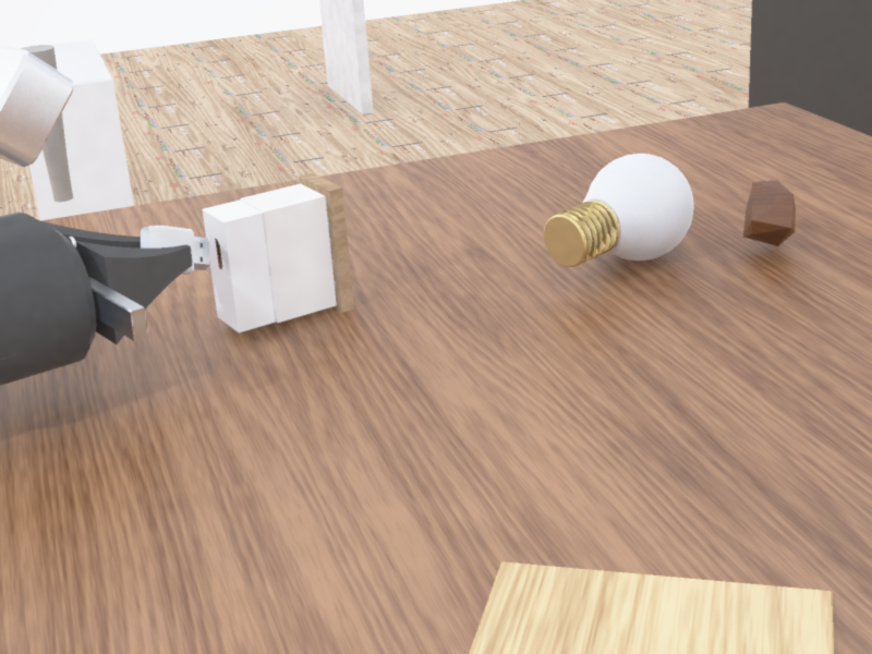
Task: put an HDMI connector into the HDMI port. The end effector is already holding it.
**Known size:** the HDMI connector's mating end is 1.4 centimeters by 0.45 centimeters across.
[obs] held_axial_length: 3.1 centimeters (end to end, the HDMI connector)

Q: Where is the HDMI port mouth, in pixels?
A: [219, 254]
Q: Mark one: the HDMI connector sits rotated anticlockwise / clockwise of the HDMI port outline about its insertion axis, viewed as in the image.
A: anticlockwise
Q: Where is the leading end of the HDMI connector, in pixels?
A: [206, 254]
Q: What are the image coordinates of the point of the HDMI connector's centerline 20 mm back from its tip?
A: [166, 249]
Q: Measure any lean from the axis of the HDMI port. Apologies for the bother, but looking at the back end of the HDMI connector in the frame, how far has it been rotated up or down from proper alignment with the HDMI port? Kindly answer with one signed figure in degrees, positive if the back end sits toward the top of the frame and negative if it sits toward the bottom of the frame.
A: +18°
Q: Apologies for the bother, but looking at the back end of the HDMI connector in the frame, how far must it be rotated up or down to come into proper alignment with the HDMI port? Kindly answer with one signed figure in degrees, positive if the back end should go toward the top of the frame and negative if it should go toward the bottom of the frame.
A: -18°
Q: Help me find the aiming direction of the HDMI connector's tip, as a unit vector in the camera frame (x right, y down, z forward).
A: [0.73, 0.06, 0.68]
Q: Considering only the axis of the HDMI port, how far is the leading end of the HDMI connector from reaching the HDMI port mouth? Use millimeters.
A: 5.6 mm
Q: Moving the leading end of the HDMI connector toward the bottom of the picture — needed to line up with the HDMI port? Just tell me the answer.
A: Yes
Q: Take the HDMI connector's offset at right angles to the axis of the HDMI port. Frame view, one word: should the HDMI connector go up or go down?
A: down
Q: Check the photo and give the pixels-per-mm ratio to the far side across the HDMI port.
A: 0.8
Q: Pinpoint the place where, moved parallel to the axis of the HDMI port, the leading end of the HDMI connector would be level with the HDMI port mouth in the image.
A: [218, 250]
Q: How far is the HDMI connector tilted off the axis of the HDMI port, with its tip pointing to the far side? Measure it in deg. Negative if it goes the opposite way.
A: 15
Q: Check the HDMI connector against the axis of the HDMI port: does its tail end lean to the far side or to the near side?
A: Near side
